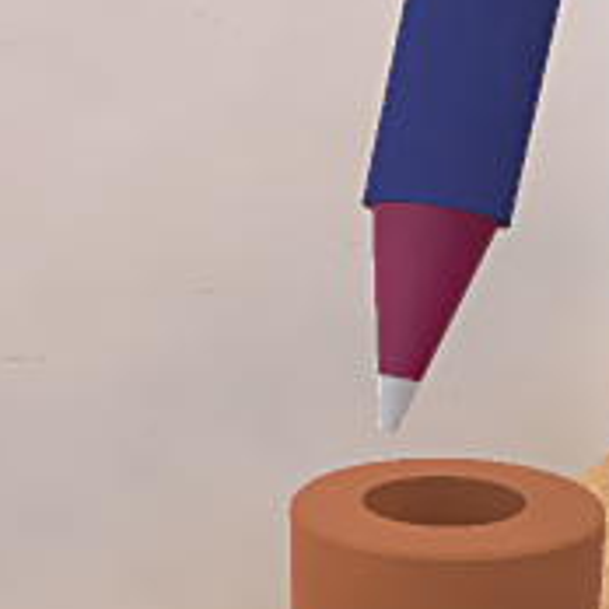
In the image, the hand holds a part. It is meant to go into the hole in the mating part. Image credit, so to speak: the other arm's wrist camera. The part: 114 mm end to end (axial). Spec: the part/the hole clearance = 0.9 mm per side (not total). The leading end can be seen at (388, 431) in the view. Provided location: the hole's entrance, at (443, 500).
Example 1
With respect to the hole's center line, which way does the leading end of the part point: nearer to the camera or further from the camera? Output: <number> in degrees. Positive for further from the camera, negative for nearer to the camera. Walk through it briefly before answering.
If it were straight, the part would be seen about 74° from end-on
It's seen about 88° from end-on
Its rear end leans 88 - 74 = 14° further from the camera, so its leading end points nearer to the camera
=> -14
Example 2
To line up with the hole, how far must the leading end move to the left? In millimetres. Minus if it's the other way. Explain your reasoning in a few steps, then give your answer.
Leading end at (388, 431), hole at (443, 500)
Gap along the axis ≈ 6.6 mm
Pushed straight in, it lands at (387, 514)
Its miss has a component of 55.7 px to the left
Scale that way ≈ 13.32 px/mm
Offset = 55.7 / 13.32 = 4.2 mm
=> -4.2
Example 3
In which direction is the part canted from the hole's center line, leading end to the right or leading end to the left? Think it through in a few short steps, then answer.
Leading end at (388, 431)
20 mm back along its center line: (446, 162)
If it were straight, that would be at (391, 156)
The difference has a component of 55.3 px to the right
At about 14.48 px/mm, that's 55.3 / 14.48 = 3.8 mm
Its rear end leans asin(3.8 / 20) = 11° that way, so its leading end points to the left
=> left
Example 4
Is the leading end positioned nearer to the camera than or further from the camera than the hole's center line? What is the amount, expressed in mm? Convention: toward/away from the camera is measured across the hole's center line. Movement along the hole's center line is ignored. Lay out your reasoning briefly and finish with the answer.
Leading end at (388, 431), hole at (443, 500)
Gap along the axis ≈ 6.6 mm
Pushed straight in, it lands at (387, 514)
Its miss has a component of 15.1 px nearer to the camera
Scale that way ≈ 4.18 px/mm
Offset = 15.1 / 4.18 = 3.6 mm
=> 3.6 mm nearer
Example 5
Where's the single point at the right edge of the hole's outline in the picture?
(526, 501)
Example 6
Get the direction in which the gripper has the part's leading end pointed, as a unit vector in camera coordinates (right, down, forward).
[-0.18, 0.97, 0.13]
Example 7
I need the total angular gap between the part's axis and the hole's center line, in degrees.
18
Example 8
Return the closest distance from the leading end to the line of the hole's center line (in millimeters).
5.5
